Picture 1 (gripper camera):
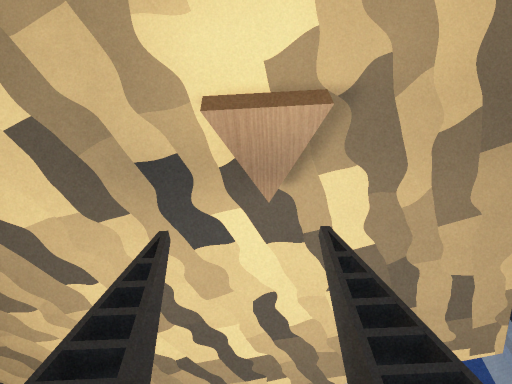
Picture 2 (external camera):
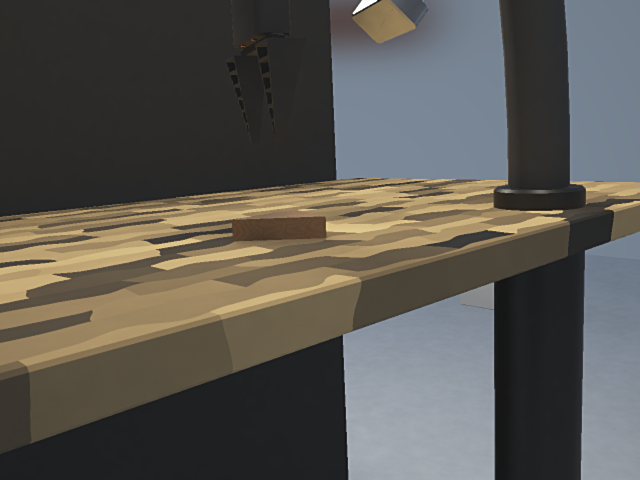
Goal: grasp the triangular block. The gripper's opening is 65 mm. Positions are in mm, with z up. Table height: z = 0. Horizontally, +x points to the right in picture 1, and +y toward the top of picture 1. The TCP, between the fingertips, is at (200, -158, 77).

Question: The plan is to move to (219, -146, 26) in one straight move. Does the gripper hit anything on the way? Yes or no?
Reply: No

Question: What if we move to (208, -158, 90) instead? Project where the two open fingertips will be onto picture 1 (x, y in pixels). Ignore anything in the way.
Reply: (185, 259) and (346, 254)

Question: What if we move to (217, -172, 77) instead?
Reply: (212, 253) and (352, 249)

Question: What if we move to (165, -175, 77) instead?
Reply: (98, 262) and (239, 257)

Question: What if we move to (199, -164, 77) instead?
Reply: (169, 244) and (315, 239)

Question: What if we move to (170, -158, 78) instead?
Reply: (97, 239) and (250, 234)

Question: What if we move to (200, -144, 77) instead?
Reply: (163, 212) and (324, 207)

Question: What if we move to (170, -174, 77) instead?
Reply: (109, 260) and (251, 255)

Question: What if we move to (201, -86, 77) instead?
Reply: (130, 68) and (354, 65)
